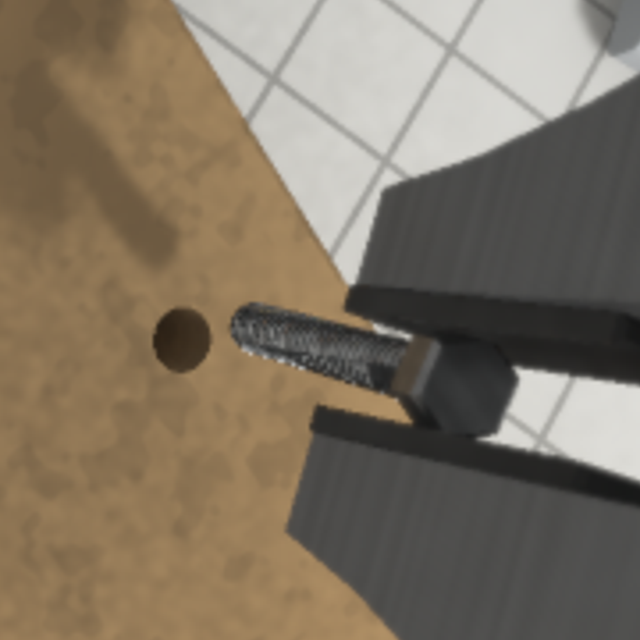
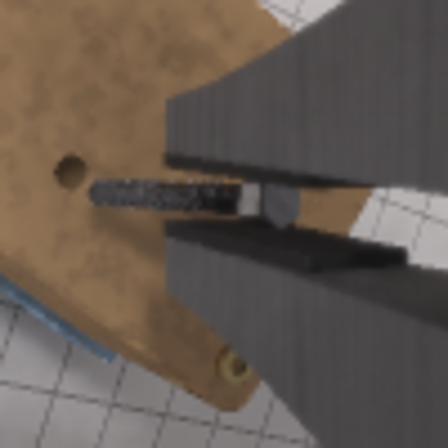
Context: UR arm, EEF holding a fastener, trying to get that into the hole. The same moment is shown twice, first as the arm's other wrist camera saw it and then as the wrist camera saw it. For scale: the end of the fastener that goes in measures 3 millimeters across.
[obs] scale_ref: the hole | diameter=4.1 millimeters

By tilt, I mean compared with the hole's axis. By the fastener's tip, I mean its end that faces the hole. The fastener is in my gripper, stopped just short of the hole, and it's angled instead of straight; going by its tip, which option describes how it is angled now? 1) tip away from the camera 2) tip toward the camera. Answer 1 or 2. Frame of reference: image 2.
2
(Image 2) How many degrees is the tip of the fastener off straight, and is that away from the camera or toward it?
8°, toward the camera
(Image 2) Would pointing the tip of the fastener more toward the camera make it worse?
Yes
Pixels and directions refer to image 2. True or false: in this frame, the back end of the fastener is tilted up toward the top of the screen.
True
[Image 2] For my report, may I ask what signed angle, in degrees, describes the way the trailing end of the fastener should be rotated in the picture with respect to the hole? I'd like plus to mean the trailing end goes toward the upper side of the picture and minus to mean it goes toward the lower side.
-6°
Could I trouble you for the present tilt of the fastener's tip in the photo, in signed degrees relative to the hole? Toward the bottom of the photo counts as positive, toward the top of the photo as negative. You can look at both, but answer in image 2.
+6°
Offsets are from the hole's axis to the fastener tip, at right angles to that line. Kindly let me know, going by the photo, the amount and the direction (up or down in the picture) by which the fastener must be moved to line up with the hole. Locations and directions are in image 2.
Up, 2 mm
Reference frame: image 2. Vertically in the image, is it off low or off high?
Low
